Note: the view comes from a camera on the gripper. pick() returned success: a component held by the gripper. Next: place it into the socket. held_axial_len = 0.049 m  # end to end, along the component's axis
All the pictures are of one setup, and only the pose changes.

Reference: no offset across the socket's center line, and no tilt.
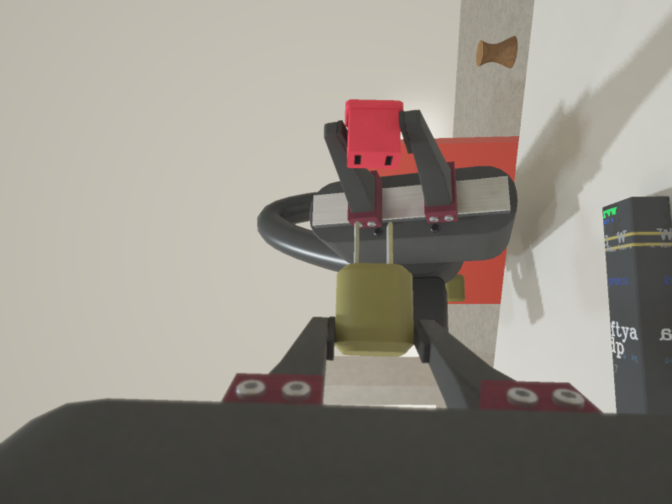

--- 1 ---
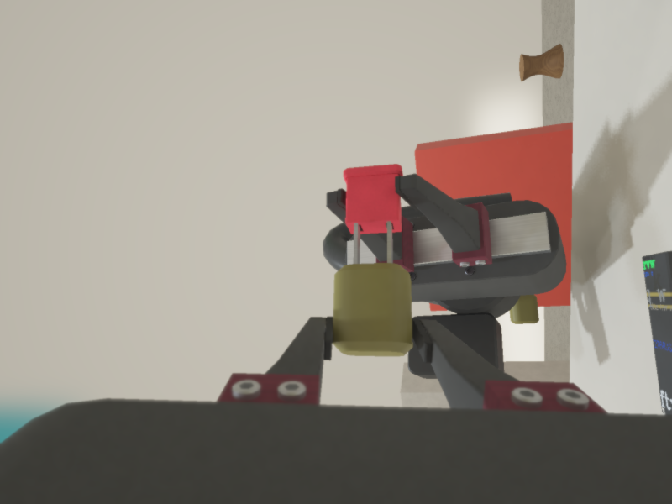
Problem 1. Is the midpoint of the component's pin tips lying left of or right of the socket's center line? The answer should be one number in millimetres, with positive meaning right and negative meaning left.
0
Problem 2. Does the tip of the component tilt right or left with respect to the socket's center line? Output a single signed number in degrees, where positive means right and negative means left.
0
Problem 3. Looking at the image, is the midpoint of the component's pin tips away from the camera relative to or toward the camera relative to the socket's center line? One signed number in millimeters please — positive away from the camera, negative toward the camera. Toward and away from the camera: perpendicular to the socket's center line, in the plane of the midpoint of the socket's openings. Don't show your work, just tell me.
-7
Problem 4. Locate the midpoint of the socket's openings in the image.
(374,227)
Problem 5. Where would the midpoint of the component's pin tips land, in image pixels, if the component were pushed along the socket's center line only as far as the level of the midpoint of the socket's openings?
(373,221)

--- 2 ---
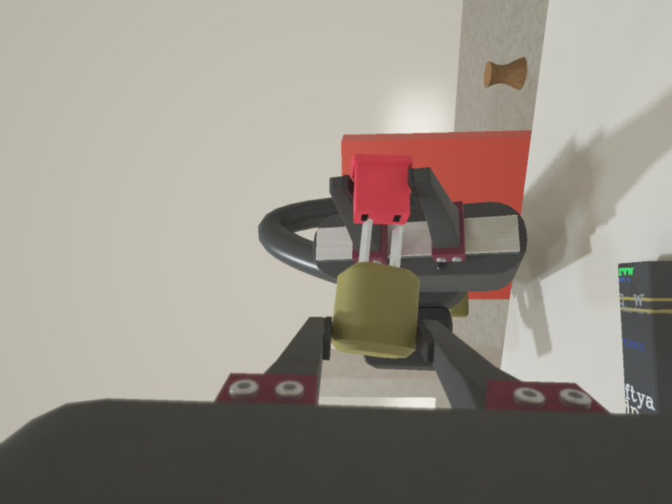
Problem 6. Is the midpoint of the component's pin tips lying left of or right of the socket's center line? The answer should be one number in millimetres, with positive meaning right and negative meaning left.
+1
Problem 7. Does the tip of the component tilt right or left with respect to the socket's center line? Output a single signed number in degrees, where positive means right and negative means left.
+5
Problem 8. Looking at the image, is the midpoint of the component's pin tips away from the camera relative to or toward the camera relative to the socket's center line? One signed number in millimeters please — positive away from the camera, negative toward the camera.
-2
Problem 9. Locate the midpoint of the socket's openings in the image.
(380,218)
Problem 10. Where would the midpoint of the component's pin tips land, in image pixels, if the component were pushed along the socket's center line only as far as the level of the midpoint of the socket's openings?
(382,216)

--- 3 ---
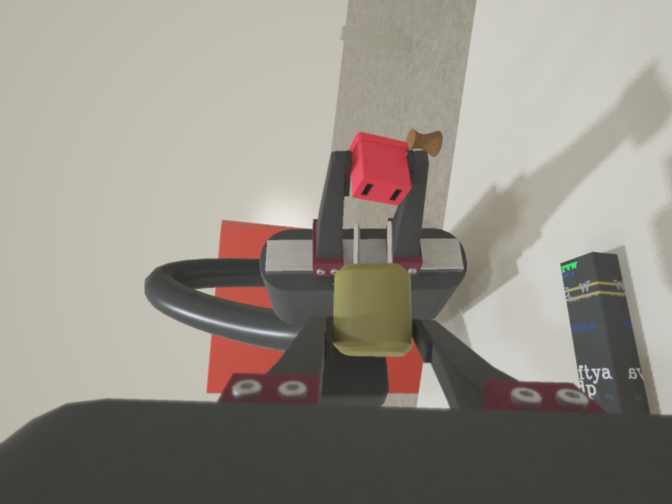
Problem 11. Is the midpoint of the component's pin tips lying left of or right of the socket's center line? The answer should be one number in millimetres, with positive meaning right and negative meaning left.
-5
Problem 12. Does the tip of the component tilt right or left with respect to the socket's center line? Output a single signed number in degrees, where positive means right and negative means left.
+5
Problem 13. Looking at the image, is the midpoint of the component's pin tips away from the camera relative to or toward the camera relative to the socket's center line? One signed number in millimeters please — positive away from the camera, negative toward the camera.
-1
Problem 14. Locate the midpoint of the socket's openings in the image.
(381,192)
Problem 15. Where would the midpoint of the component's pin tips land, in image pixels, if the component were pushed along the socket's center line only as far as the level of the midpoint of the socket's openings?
(370,192)

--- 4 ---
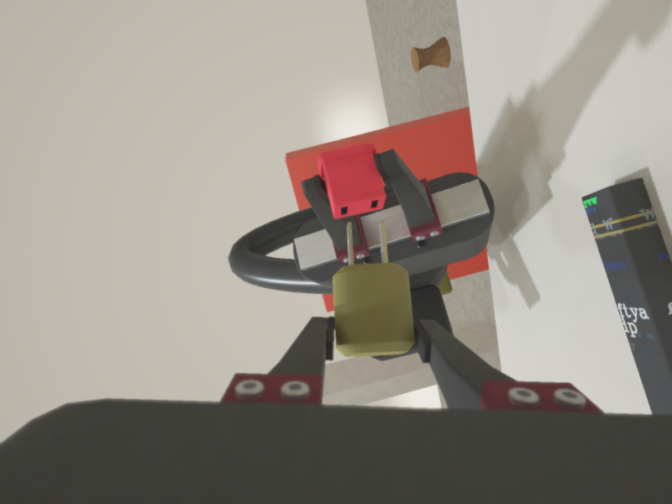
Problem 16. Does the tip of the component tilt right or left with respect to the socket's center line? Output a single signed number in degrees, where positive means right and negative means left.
+11
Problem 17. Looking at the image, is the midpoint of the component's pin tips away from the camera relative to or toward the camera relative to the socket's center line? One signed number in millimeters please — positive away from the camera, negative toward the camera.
-6
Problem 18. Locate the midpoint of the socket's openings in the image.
(359,207)
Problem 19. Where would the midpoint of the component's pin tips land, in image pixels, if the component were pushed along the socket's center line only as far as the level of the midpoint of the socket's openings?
(359,201)

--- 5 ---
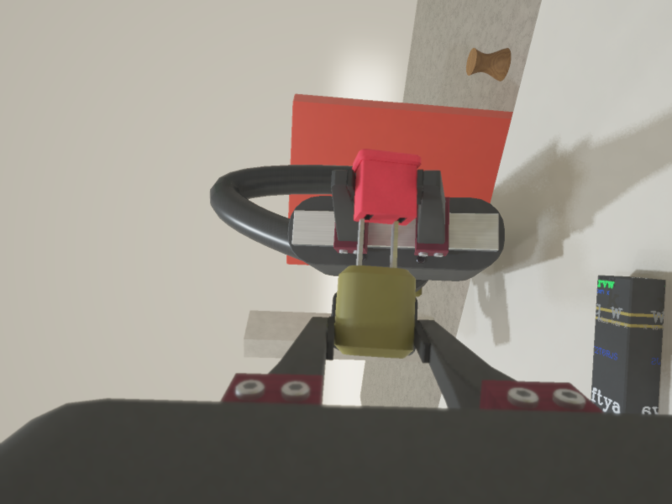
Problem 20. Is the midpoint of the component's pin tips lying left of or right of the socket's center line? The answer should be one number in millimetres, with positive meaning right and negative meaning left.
-2
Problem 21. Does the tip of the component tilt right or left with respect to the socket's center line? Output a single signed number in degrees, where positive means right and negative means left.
+1
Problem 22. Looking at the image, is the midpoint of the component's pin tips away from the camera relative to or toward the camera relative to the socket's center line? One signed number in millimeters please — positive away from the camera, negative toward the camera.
0
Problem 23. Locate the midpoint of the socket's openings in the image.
(384,218)
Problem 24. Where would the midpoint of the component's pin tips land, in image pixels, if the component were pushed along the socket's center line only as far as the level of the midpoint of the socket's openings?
(378,218)

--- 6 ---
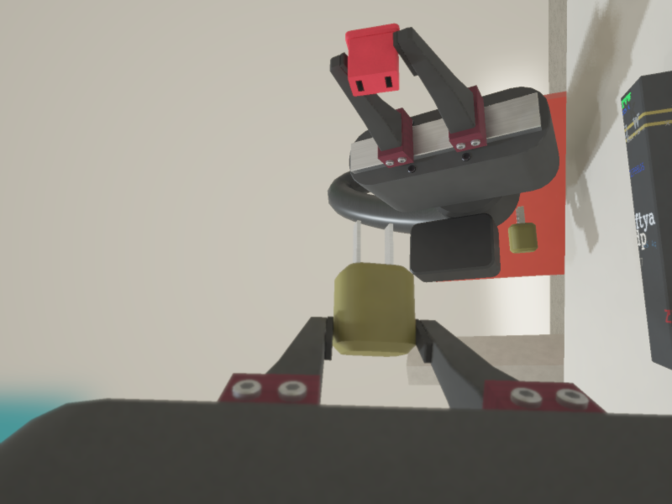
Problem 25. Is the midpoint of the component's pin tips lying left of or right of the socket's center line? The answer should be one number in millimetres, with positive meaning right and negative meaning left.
-1
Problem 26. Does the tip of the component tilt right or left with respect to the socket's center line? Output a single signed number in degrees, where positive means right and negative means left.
0
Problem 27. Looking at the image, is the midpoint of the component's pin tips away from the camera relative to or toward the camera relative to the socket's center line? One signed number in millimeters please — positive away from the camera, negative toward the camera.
-3
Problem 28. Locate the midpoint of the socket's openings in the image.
(374,84)
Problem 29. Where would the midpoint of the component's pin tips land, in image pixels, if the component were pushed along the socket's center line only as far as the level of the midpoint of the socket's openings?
(372,79)

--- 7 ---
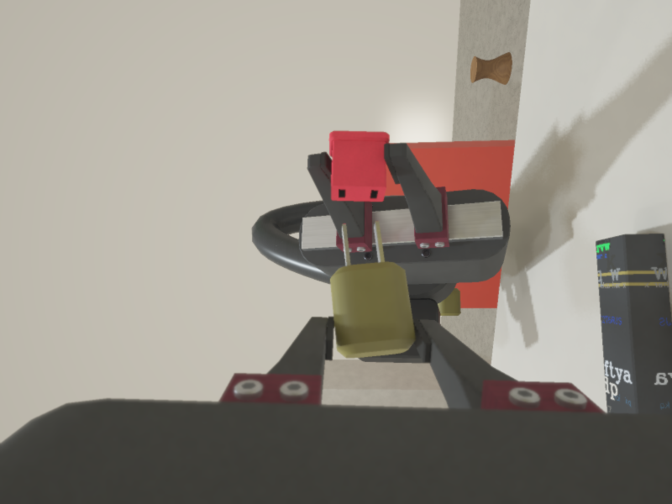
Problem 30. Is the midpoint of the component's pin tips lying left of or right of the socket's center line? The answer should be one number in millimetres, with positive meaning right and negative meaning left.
+1
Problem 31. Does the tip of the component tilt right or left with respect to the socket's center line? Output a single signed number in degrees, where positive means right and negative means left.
-7
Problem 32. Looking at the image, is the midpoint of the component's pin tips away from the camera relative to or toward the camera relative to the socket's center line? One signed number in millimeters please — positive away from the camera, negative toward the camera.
+2
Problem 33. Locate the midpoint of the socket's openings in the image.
(358,193)
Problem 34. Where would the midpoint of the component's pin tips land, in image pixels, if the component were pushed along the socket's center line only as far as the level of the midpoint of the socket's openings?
(360,195)
